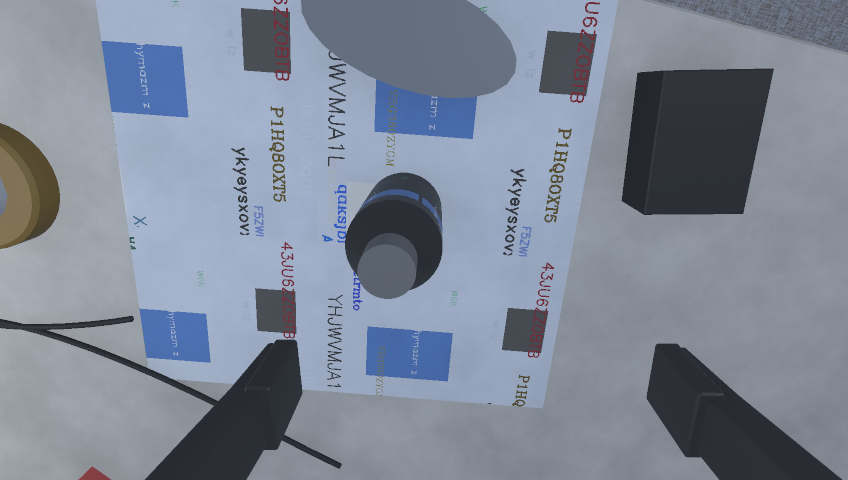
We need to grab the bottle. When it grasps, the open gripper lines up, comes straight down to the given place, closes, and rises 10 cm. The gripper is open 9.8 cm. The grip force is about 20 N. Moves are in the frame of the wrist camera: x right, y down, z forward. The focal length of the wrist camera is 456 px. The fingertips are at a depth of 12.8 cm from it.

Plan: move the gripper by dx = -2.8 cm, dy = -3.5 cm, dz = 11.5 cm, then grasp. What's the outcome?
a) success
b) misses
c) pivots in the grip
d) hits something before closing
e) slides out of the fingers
a

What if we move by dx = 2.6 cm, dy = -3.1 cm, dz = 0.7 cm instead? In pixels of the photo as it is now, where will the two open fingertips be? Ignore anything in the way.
[394, 258] and [726, 259]
